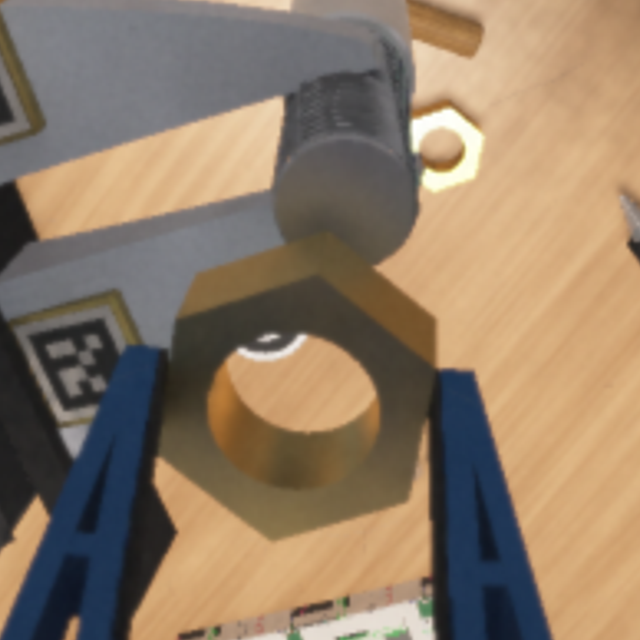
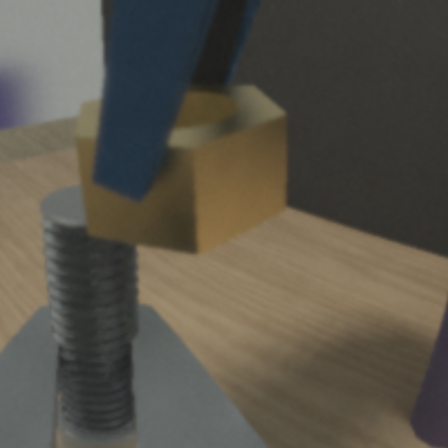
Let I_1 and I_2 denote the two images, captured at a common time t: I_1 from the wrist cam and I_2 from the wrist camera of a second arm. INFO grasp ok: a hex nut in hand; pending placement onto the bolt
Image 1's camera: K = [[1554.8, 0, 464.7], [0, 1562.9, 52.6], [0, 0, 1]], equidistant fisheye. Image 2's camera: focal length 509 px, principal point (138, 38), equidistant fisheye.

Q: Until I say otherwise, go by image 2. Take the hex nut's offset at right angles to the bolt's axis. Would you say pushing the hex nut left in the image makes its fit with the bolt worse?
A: No
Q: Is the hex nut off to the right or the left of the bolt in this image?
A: The right
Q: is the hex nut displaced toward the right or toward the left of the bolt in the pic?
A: toward the right
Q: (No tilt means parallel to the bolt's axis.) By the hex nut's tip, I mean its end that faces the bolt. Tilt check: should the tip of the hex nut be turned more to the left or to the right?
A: left
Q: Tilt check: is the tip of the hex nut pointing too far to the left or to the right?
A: right
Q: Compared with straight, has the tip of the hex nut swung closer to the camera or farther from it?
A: farther
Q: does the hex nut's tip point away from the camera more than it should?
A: yes
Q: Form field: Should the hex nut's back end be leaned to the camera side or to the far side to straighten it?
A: The back end should be leaned 2° to the far side.
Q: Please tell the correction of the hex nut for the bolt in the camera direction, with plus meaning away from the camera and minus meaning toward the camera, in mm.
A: +9.0 mm
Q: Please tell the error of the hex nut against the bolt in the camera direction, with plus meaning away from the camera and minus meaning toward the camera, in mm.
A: -9.0 mm
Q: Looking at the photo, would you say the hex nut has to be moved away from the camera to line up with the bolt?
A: Yes
